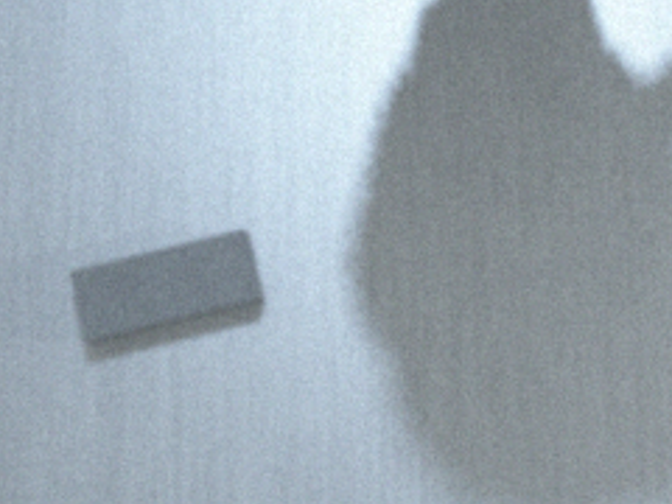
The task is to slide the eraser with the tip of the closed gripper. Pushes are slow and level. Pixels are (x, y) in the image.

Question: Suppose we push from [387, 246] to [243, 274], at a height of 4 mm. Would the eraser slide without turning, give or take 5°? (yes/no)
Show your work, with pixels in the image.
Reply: In the image, it goes mostly left.
The center of mass is at [169, 287].
The push's line passes through the center of mass.
Pushing left, through the center of mass, slides it with almost no turn.
Answer: yes
